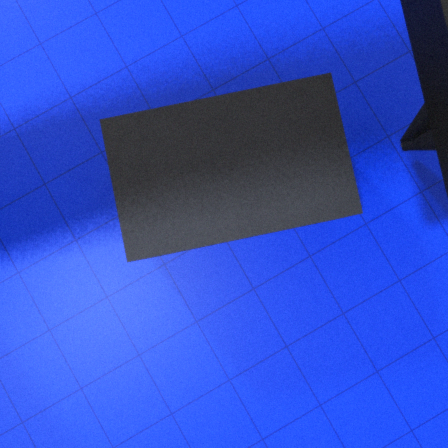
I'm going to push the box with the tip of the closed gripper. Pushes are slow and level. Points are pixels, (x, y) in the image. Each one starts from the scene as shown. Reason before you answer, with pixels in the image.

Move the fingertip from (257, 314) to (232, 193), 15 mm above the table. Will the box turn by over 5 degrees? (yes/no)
Center of mass: (229, 176)
The line of the push goes through the center of mass.
That leaves almost no lever to turn it.
Answer: no

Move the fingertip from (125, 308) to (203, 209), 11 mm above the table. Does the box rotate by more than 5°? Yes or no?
Center of mass: (229, 176)
Looking along the push, its line passes 1 mm left of the center of mass.
The fingertip meets that side 50° from head-on, so it slides along it, and the force ends up left of the center of mass.
That turns it clockwise.
Answer: Yes

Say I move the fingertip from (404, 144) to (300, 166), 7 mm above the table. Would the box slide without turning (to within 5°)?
Center of mass: (229, 176)
Looking along the push, its line passes 1 mm right of the center of mass.
That leaves almost no lever to turn it.
Answer: Yes
